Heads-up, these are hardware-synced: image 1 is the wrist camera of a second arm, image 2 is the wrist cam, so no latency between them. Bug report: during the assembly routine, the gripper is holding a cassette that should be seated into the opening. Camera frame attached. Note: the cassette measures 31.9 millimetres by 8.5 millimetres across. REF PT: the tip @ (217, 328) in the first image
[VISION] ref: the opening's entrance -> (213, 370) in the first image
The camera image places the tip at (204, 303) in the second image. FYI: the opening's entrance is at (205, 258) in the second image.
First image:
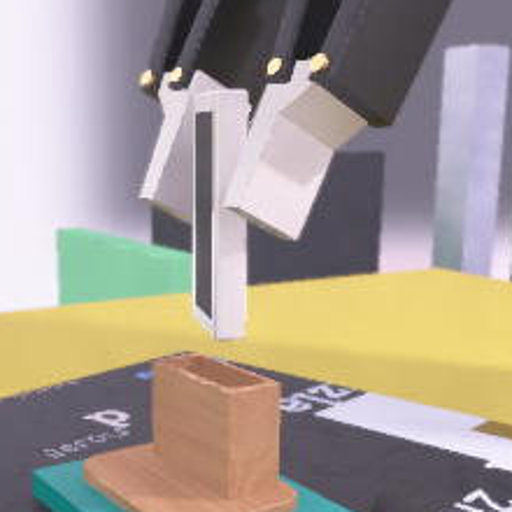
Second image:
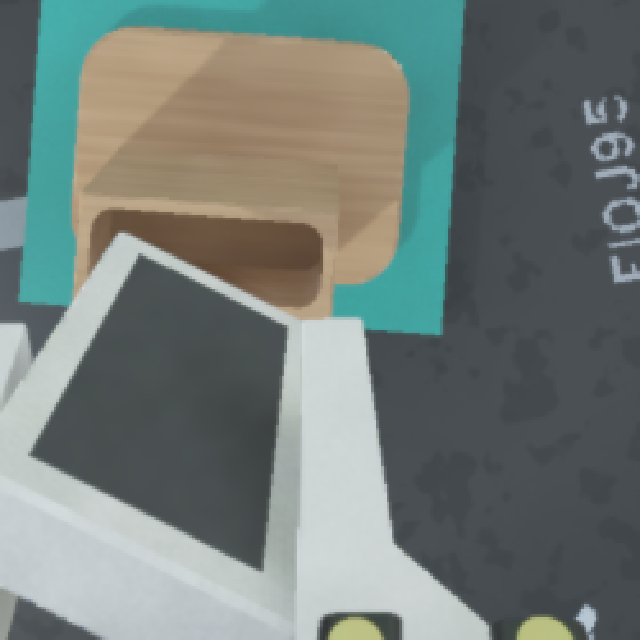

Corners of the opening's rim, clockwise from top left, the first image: (161, 360), (197, 354), (270, 382), (231, 389)
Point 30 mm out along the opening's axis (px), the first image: (213, 267)
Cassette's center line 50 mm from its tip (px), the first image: (218, 150)
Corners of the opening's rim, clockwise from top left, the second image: (92, 206), (325, 224), (319, 309), (85, 291)
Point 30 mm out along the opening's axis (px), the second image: (177, 335)
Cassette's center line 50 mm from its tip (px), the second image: (144, 493)
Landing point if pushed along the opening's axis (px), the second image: (214, 275)
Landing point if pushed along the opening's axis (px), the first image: (217, 368)
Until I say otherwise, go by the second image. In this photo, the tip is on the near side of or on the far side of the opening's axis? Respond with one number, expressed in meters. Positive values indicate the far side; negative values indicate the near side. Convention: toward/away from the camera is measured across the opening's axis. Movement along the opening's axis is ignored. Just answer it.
0.0021
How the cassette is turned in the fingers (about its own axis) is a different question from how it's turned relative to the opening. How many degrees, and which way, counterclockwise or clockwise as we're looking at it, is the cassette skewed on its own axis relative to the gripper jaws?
27.2 degrees clockwise
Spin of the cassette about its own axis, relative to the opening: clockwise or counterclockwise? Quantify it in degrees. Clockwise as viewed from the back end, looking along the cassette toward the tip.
Clockwise, 21.9°
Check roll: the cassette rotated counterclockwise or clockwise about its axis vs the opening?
Clockwise
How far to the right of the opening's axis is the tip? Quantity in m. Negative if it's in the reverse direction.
0.0021
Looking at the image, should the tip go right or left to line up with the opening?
Left
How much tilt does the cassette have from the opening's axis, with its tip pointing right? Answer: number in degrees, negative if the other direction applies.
0.0
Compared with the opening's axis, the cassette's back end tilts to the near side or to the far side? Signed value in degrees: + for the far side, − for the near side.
0.0
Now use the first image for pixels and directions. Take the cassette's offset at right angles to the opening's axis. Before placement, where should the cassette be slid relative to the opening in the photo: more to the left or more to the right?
It should be slid more to the left.
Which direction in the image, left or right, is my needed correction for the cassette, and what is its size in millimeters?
Left, 1.2 mm
